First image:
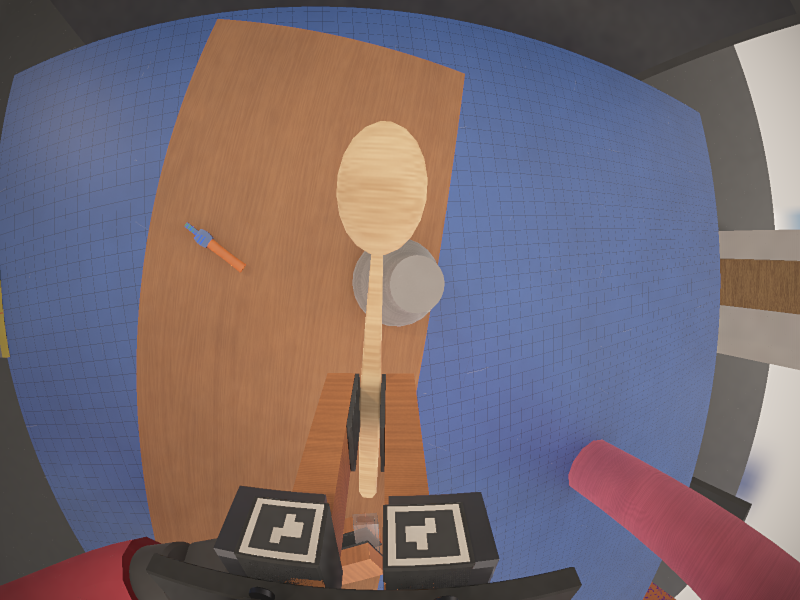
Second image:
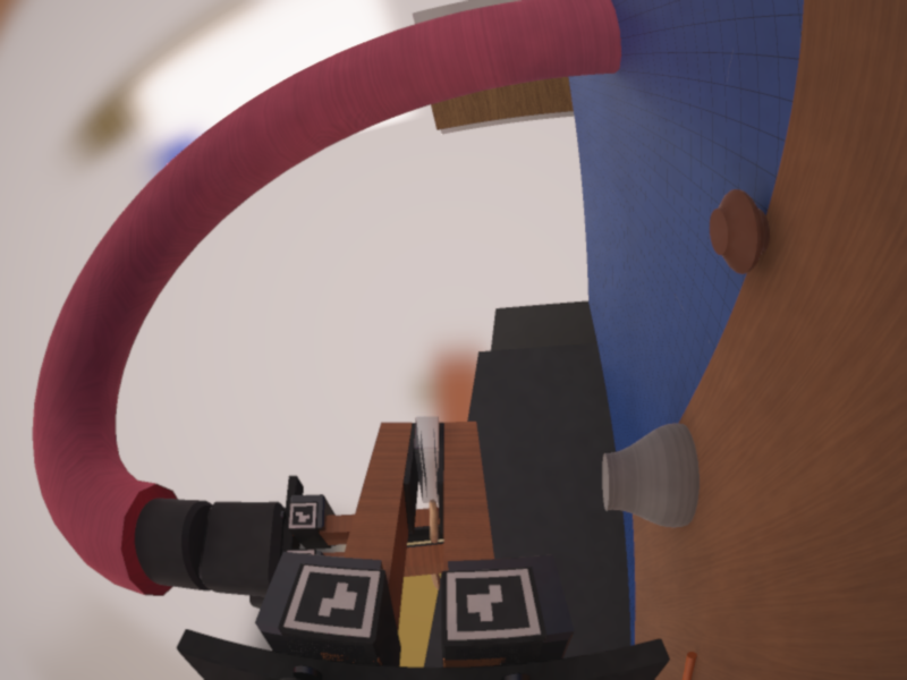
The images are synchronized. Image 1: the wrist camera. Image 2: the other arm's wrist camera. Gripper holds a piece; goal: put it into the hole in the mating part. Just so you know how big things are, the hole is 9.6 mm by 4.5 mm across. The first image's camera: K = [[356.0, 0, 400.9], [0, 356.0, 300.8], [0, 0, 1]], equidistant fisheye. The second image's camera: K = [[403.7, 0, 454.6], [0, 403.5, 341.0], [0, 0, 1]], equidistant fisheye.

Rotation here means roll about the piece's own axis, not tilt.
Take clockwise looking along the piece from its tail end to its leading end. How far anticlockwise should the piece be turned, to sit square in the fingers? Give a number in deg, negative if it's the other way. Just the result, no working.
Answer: 5
